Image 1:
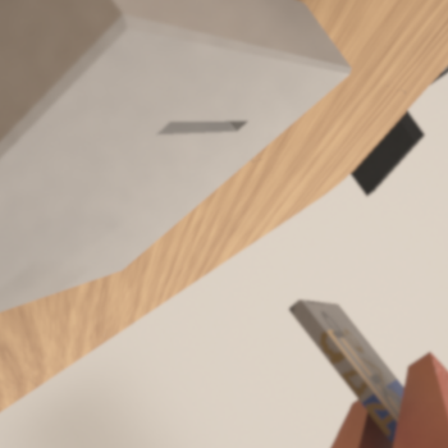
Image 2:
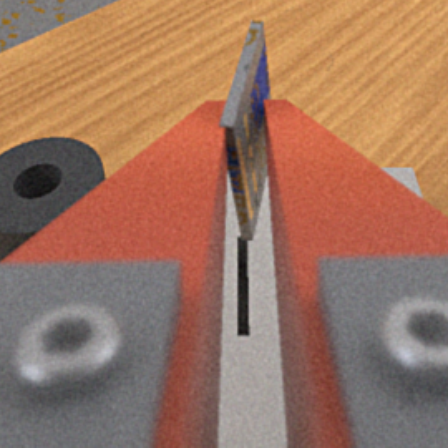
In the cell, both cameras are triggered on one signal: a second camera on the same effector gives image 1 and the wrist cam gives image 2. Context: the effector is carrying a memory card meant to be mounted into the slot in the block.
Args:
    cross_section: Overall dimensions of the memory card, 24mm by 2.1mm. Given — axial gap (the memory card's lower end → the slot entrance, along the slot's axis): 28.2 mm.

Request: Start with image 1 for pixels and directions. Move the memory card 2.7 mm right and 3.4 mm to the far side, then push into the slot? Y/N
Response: No. That move goes the wrong way. Swing the memory card's back end 9° to the far side, pivoting on its leading end. Twist it 13° counterclockwise, as seen from its back end. Move the memory card 2.7 mm right and 3.4 mm to the near side. Then guide it straight in.
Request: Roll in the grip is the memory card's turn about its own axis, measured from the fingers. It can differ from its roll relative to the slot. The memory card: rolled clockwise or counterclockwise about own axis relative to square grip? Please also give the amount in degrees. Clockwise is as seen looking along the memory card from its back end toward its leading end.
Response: 13° clockwise
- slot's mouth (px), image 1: (207, 127)
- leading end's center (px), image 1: (315, 305)
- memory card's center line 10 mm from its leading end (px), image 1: (358, 360)
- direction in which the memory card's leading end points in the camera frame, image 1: [-0.62, -0.78, 0.11]
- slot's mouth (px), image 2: (242, 282)
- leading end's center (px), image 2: (259, 185)
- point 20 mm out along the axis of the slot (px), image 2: (241, 222)
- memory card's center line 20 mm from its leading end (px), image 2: (250, 117)
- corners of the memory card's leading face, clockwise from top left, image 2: (265, 137), (275, 138), (252, 241), (241, 239)
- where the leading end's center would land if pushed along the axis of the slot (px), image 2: (259, 273)
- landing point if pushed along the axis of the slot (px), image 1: (195, 144)
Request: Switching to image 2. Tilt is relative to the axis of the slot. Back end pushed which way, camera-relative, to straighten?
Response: Away from the camera.
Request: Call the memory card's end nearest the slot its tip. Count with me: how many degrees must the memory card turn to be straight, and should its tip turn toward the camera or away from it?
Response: 8 degrees, toward the camera.
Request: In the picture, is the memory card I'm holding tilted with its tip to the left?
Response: No
